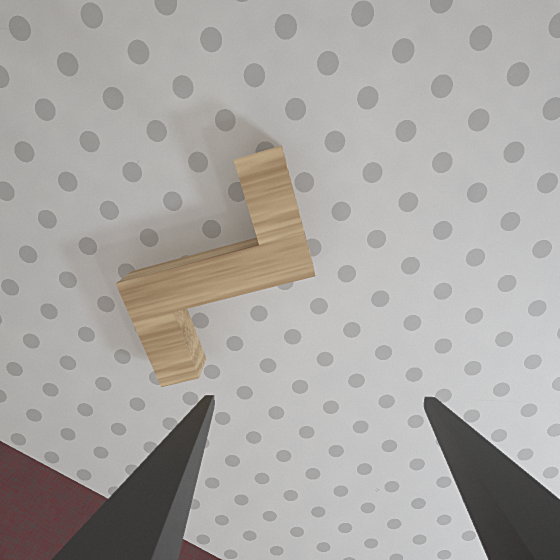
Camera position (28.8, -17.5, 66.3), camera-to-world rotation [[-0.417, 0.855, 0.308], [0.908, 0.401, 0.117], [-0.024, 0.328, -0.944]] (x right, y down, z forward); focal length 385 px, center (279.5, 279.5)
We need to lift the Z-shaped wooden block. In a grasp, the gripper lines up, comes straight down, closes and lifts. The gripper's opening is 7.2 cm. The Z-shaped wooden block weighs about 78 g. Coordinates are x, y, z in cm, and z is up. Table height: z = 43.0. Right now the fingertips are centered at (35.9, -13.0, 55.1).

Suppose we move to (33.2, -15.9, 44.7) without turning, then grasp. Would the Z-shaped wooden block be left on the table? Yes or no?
No

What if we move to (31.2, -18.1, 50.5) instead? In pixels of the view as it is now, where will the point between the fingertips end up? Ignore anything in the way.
(249, 195)

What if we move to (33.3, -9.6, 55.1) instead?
(444, 378)

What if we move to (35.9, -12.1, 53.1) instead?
(336, 377)

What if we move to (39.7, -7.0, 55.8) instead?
(417, 546)

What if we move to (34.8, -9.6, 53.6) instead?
(408, 387)

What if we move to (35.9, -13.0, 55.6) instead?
(319, 409)

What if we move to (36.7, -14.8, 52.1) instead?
(267, 356)

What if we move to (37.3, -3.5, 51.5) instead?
(480, 449)
